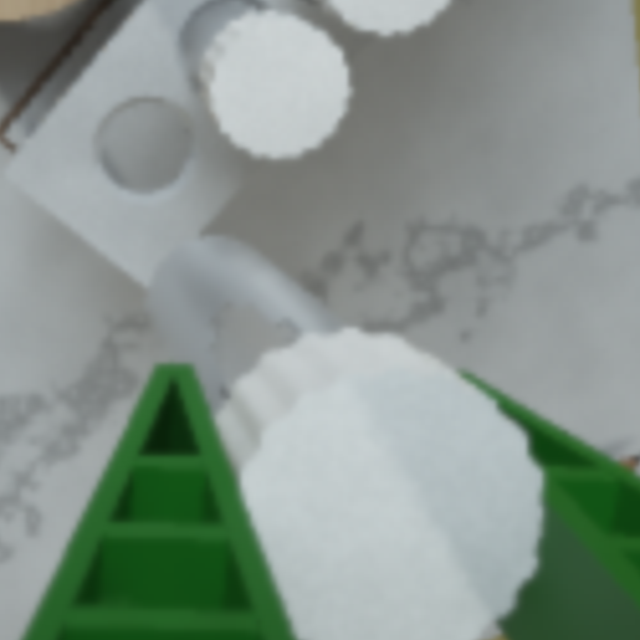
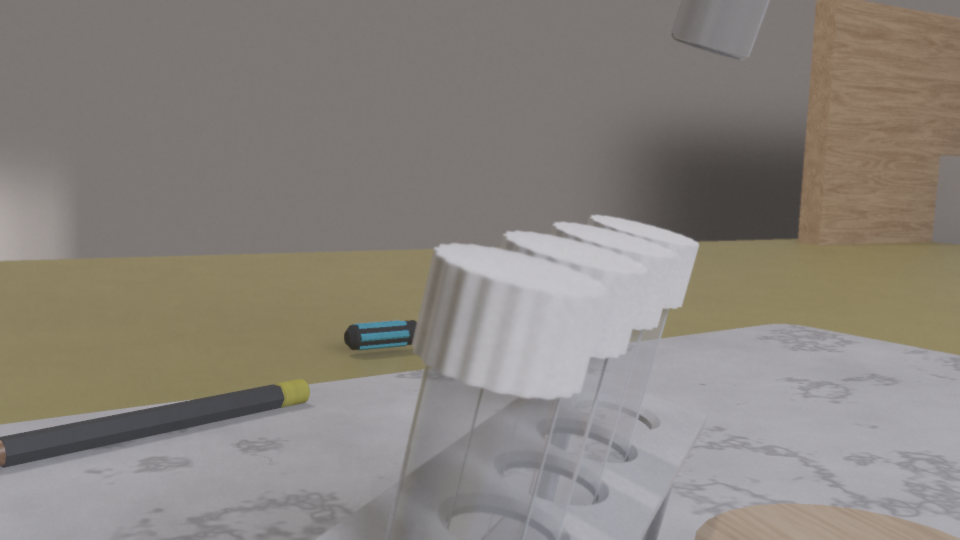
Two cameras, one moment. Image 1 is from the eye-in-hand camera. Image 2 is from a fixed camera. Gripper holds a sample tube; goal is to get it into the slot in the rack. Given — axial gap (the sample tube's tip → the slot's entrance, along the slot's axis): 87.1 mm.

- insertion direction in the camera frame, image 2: [-0.23, 0.95, 0.19]
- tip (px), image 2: (707, 49)
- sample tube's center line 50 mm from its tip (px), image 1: (288, 395)
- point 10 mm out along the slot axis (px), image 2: (625, 371)
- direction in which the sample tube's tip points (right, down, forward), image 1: [0.00, -0.15, 0.99]
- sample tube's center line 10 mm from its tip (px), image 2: (723, 5)
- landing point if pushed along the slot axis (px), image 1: (148, 160)
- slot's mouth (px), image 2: (614, 410)
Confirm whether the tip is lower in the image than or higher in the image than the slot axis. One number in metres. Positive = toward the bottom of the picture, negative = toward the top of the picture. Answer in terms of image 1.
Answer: 0.002
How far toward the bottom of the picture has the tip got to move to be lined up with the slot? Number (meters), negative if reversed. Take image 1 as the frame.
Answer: -0.002
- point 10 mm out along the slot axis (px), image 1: (151, 161)
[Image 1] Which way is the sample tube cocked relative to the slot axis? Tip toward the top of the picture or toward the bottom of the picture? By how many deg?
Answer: down, 8 deg
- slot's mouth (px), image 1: (146, 150)
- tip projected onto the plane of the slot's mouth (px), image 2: (609, 406)
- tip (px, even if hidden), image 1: (211, 300)
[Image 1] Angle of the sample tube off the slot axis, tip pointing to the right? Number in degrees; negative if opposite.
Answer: 0
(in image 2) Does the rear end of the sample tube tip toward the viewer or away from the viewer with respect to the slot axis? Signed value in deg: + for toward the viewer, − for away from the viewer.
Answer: 7
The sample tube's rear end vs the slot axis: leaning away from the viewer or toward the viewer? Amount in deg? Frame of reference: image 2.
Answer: toward, 7 deg
